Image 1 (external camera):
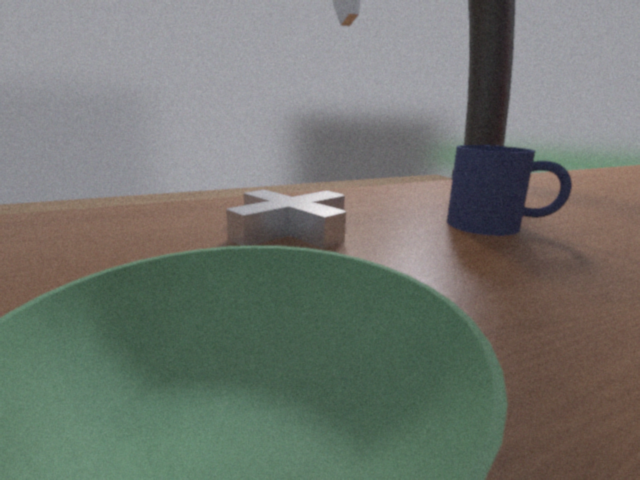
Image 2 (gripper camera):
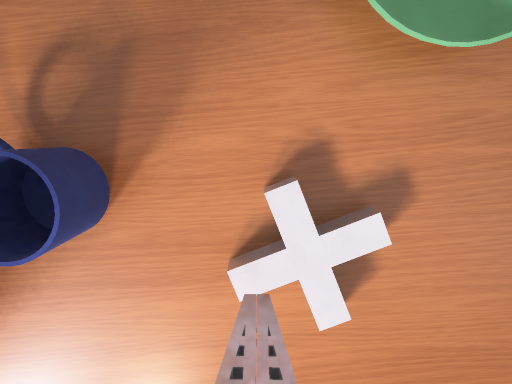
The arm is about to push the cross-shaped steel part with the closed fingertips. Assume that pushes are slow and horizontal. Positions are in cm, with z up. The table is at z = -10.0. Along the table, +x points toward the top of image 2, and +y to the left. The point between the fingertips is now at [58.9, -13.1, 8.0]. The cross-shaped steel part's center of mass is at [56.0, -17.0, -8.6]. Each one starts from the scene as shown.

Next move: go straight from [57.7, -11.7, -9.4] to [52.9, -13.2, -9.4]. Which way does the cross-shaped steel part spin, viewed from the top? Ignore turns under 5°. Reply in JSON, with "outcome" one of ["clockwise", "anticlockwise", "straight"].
{"outcome": "anticlockwise"}

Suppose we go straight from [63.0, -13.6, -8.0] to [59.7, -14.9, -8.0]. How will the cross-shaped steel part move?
It slides along with almost no turn.

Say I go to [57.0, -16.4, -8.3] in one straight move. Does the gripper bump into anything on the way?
Yes

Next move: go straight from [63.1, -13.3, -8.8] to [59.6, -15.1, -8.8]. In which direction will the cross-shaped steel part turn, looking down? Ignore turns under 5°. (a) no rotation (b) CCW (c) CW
a

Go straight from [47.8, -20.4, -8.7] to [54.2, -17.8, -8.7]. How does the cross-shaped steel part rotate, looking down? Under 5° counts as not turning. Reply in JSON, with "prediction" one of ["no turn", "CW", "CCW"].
{"prediction": "no turn"}

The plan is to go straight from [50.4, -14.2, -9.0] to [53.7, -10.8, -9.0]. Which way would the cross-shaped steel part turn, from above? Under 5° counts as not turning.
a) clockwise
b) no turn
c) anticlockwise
a

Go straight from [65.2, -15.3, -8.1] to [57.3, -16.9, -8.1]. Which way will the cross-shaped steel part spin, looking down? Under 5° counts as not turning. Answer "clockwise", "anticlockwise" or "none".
none

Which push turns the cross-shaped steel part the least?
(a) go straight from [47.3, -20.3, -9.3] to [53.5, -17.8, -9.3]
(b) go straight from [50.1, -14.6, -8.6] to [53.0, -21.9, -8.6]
(a)
